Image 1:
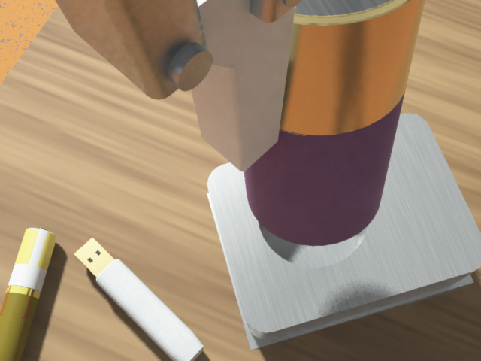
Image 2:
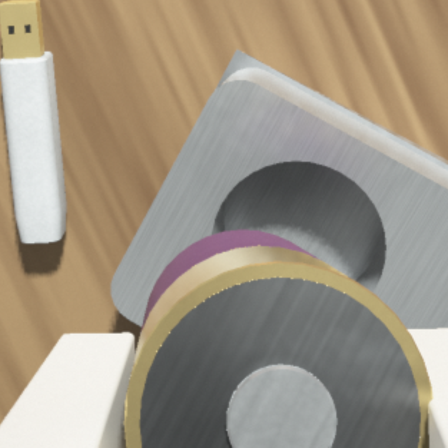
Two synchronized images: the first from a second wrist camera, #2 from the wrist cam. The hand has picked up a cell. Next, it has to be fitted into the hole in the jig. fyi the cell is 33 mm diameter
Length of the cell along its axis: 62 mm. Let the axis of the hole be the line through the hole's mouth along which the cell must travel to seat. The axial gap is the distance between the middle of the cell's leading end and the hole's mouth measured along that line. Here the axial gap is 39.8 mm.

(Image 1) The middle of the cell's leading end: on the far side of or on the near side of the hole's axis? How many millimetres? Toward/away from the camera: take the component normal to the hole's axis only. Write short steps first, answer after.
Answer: Image 1: tip at (313, 189), hole at (312, 213)
Image 2: tip at (243, 329), hole at (297, 246)
Let g be the gap along the axis, d the offset away from image 1's camera, and s the offset to the right in image 1
s ≈ -1.1 mm
In image 1 it looks 5.9 mm out along the axis: 0.32 g + 0.95 d + 0.01 s = 5.9
In image 2 it looks 15.2 mm out along the axis: 0.28 g - 0.65 d + 0.71 s = 15.2
Solving: g = 40.1 mm, d = -7.3 mm
Final answer: Near side, 7.3 mm
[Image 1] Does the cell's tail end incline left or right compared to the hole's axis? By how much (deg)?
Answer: Left, 5°
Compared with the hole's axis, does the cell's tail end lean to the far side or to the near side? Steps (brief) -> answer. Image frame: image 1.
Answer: If it were straight, the cell would be seen about 21° from end-on
It's seen about 36° from end-on
Its tail end leans 36 - 21 = 15° to the far side, so its tip points to the near side
Final answer: Far side
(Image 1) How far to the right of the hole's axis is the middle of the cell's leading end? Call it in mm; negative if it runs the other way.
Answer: -1.1
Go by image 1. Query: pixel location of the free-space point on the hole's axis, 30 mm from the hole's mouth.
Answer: (319, 177)
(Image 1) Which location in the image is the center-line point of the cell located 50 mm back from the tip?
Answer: (320, 17)
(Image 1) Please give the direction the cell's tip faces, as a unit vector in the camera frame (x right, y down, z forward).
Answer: [0.08, 0.61, 0.79]
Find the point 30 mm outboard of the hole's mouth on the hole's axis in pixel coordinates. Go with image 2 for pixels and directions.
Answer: (288, 294)
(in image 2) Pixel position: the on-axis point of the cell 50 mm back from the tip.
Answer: (271, 396)
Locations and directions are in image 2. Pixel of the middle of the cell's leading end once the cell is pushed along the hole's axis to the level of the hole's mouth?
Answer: (264, 260)
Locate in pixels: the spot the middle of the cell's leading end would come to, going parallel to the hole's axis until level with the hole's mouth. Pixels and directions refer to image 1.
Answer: (304, 234)
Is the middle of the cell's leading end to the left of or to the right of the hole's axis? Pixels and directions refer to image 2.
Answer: Left
